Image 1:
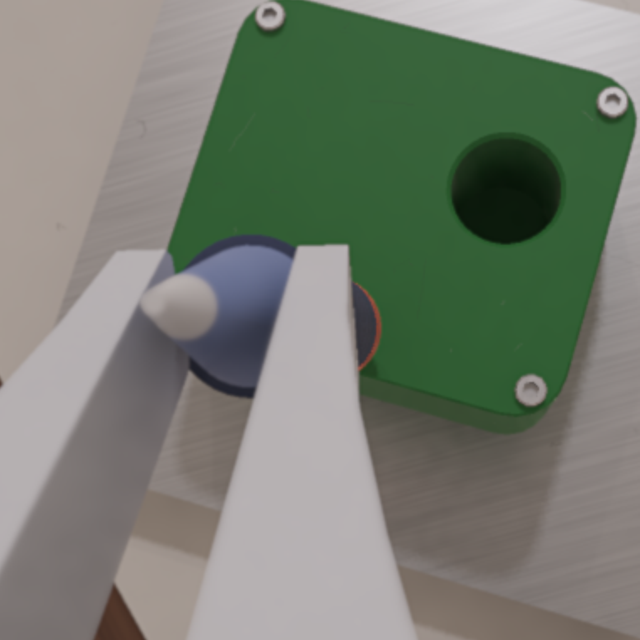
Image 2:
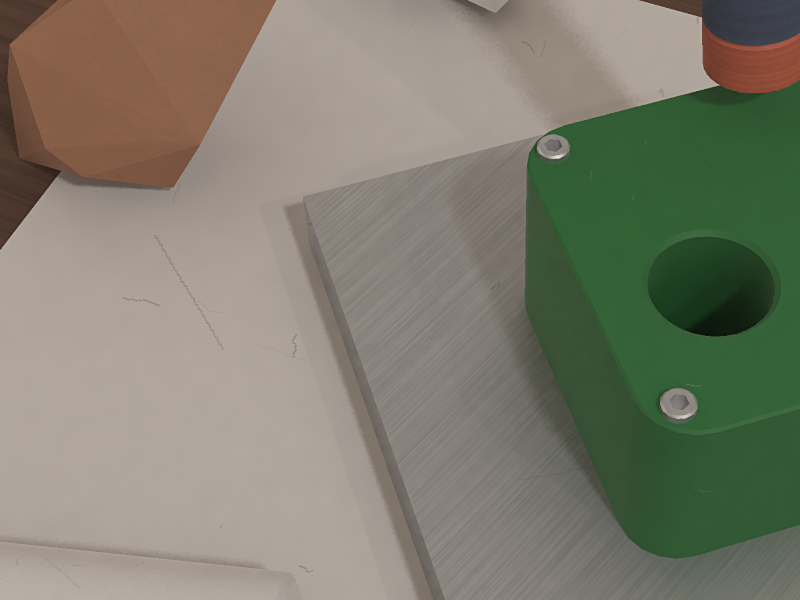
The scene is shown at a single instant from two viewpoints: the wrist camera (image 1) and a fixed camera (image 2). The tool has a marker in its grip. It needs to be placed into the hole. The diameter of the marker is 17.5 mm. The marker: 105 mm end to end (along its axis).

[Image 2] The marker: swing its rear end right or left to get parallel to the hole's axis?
right

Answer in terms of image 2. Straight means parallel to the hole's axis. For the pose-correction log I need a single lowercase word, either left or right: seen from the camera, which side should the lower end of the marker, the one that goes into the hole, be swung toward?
left
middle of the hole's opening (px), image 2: (711, 282)
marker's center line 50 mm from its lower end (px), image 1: (280, 320)
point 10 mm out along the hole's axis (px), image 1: (508, 171)
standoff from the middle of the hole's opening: 8.4 mm
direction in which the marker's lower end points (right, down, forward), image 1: [0.07, -0.03, 1.00]
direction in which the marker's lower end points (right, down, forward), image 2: [0.14, 0.70, 0.70]
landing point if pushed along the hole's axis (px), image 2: (750, 100)

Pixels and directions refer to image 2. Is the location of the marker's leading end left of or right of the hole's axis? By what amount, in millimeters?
right, 1.4 mm
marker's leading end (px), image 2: (756, 64)

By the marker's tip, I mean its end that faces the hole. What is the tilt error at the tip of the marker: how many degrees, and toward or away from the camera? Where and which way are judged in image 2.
6° toward the camera

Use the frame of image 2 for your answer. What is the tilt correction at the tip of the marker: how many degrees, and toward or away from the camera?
6° away from the camera
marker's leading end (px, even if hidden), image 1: (330, 328)
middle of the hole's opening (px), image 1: (506, 189)

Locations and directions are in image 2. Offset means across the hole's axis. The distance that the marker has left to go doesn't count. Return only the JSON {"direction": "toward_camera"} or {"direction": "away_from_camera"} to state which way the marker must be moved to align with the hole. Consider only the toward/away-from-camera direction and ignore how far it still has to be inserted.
{"direction": "toward_camera"}

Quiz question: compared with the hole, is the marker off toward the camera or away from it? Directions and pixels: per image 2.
Away from it
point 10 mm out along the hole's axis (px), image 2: (717, 241)
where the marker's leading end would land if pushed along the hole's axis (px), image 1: (336, 336)

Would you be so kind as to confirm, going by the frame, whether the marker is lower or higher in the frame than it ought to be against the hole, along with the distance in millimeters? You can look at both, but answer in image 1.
Lower, 26.4 mm

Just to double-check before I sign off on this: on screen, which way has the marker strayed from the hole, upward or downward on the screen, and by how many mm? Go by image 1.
Downward, 26.4 mm
